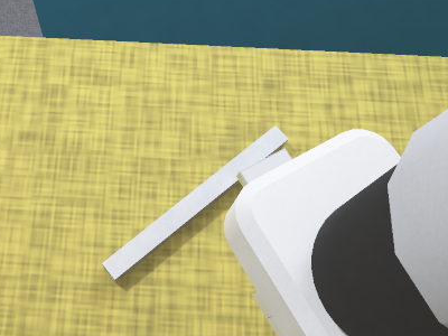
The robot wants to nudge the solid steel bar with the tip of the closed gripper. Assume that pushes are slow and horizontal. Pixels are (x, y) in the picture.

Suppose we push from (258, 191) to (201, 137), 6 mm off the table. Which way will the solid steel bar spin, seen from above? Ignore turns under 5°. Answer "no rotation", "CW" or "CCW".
CCW
